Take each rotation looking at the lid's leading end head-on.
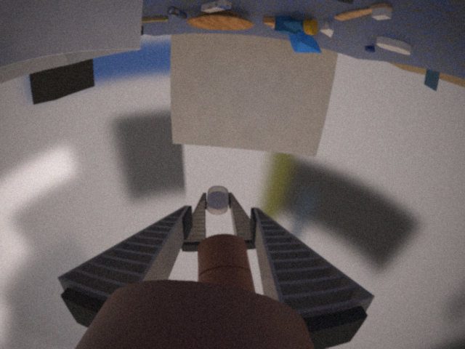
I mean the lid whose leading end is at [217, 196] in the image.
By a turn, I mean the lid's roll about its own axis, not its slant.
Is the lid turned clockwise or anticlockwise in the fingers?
Clockwise
